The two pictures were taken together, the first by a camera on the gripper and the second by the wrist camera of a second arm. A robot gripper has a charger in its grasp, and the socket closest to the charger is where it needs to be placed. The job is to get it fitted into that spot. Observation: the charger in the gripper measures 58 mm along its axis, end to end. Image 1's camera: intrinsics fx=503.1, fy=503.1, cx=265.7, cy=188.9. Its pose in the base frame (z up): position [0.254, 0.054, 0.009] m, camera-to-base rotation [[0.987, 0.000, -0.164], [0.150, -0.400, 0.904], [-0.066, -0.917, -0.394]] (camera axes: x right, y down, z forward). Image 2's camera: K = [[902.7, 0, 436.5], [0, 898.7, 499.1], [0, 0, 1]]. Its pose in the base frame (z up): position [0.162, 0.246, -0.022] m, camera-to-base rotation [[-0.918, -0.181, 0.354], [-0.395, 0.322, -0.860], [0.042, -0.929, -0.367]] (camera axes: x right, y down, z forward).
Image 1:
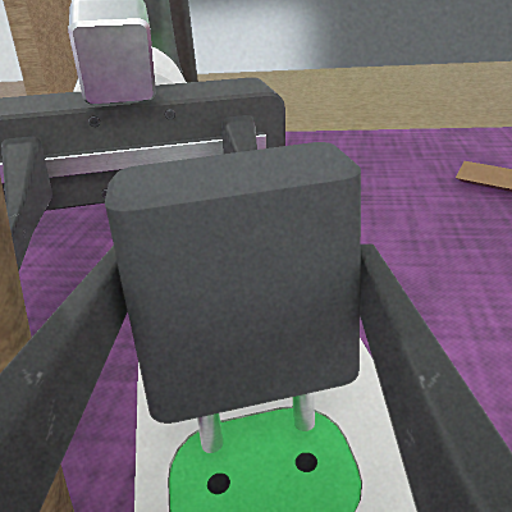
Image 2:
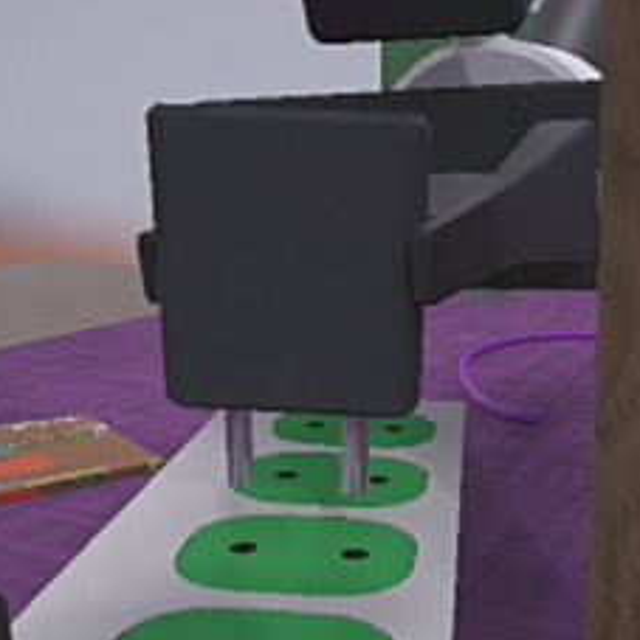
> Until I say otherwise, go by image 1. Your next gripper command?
It's lined up and straight, so push it straight in.
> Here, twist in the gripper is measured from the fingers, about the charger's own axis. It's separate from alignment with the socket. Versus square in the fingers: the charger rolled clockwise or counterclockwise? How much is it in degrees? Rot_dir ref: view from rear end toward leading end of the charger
Counterclockwise, 12 degrees
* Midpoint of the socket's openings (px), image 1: [263, 472]
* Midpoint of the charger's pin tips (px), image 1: [259, 434]
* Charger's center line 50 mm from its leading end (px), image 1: [237, 212]
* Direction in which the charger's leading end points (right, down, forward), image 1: [0.07, 0.92, 0.39]
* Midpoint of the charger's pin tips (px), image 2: [298, 490]
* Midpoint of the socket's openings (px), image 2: [299, 551]
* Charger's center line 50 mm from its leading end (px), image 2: [293, 169]
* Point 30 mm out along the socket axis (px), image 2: [296, 378]
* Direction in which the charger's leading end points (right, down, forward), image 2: [-0.04, 0.93, 0.37]
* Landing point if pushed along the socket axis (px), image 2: [299, 550]
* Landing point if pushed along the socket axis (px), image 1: [263, 472]
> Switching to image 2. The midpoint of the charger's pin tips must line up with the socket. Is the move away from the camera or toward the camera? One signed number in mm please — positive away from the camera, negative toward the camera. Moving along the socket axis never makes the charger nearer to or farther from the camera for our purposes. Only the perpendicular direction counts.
0
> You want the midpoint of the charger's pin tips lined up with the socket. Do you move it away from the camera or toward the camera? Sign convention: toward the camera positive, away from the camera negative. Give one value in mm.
0
